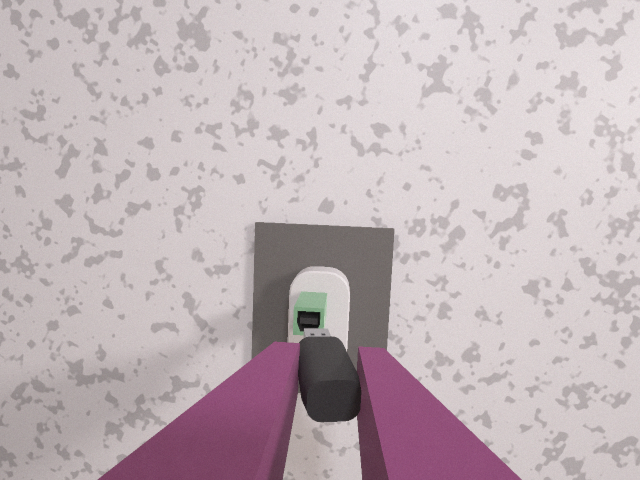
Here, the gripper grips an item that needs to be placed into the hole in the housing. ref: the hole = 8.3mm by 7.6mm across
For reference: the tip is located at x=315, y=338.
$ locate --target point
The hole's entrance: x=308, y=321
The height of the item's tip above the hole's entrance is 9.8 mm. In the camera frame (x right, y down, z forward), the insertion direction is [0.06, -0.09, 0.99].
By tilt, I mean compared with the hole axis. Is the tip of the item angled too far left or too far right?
Too far left
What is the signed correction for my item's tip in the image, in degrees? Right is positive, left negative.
11°
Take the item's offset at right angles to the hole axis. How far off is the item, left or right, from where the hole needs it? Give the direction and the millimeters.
3.7 mm right
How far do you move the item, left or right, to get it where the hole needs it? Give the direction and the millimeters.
3.7 mm left
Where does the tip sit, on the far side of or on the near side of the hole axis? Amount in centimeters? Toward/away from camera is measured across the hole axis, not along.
far side, 0.18 cm
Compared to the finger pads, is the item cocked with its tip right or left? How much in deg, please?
left, 10°
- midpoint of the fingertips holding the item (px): x=327, y=369
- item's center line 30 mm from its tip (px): x=329, y=384
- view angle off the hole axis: 19°
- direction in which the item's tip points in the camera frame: [-0.13, -0.11, 0.99]
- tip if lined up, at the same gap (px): x=305, y=331
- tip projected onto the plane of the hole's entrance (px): x=317, y=328
